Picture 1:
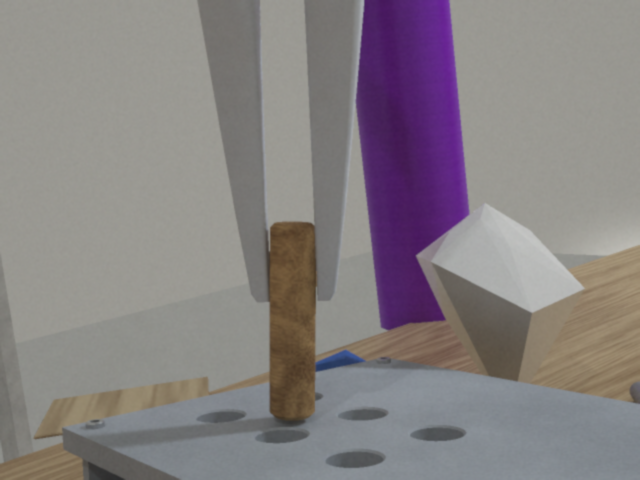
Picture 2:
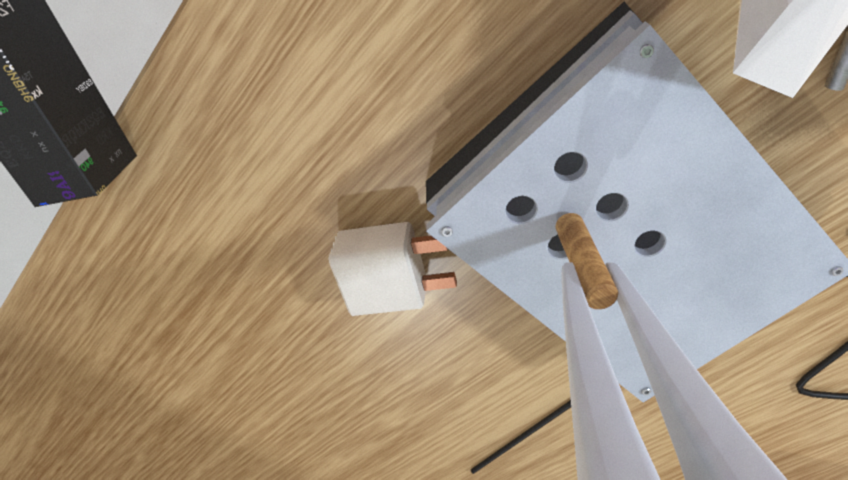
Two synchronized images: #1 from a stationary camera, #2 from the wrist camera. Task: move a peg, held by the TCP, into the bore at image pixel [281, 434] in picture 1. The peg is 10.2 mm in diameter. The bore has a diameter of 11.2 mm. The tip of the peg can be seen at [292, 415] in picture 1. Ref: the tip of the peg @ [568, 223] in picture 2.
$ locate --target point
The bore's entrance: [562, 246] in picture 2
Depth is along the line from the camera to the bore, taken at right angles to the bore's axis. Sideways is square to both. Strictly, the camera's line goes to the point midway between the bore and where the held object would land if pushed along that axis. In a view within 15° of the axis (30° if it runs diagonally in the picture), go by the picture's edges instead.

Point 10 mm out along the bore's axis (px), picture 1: [279, 388]
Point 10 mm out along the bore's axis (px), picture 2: [567, 261]
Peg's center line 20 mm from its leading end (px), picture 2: [583, 255]
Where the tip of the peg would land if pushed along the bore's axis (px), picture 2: [568, 221]
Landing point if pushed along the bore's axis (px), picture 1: [292, 421]
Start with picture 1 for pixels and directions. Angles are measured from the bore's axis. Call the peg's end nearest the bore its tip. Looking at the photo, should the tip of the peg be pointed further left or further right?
It should be pointed further right.
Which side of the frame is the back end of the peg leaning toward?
Right
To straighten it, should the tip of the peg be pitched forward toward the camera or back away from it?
The tip should be pitched forward toward the camera.
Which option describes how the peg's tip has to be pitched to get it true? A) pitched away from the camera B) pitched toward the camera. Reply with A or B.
B
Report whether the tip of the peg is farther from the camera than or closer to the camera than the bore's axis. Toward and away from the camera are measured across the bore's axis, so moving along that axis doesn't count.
Farther
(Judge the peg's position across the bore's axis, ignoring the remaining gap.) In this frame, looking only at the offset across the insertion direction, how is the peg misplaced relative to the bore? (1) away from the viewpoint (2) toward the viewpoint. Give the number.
1
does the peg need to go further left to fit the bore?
yes
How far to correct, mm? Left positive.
2.6 mm
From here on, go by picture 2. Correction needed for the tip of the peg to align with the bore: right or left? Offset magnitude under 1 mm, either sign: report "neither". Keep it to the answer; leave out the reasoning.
Left
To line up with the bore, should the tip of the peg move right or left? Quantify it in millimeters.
4.9 mm left
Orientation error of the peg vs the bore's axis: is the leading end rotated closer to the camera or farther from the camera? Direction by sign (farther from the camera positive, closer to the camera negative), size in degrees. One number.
-2.8
